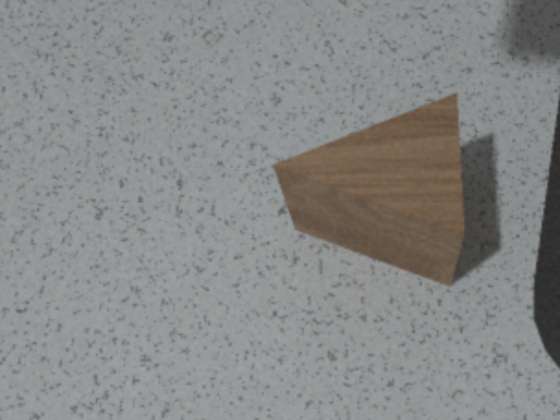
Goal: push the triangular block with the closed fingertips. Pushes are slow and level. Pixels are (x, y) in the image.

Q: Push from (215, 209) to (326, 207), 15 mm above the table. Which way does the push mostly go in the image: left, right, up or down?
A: right

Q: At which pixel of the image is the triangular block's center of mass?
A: (397, 198)

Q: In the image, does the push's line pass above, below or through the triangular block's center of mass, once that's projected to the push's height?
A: Through it

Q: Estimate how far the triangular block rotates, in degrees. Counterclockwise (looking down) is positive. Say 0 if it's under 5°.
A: 0
